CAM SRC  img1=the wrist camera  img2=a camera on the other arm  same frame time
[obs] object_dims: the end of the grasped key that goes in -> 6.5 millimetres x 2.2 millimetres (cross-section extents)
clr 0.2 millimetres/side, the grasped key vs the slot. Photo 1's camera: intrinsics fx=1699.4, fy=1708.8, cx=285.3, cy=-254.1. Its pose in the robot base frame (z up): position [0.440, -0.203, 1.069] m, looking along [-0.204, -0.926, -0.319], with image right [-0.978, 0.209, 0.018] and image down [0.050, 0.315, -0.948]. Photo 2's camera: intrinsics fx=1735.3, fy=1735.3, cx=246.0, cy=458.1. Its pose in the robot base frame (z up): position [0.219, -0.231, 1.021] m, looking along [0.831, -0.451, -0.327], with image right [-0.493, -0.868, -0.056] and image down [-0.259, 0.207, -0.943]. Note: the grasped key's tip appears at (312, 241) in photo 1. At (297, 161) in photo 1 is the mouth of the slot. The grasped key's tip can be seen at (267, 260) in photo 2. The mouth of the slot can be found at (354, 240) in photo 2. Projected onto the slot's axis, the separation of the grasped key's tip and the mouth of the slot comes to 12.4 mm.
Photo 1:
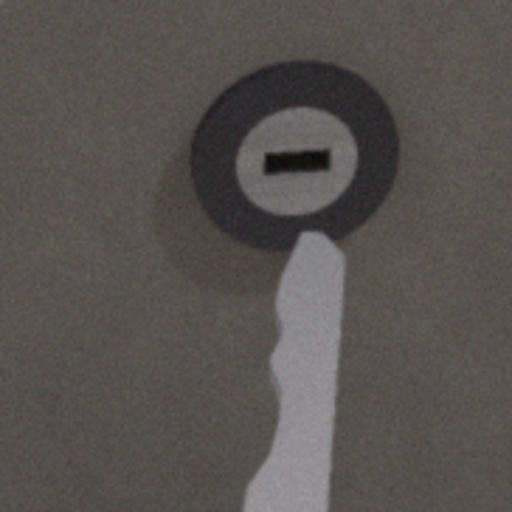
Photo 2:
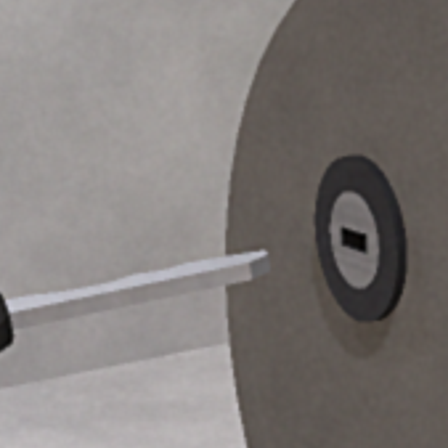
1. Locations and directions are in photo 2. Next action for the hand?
Swing the grasped key's back end 3° up in the image and 14° toward the camera, pivoting on its tip. Move the grasped key 1 mm up in the image and 1 mm toward the camera. Then push it straight in.
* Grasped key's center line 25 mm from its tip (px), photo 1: (291, 447)
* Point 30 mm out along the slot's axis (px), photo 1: (351, 353)
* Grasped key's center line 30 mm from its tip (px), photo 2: (34, 309)
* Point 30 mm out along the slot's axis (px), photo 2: (140, 274)
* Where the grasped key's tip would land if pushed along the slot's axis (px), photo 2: (352, 246)
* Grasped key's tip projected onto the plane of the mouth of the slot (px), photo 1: (292, 170)
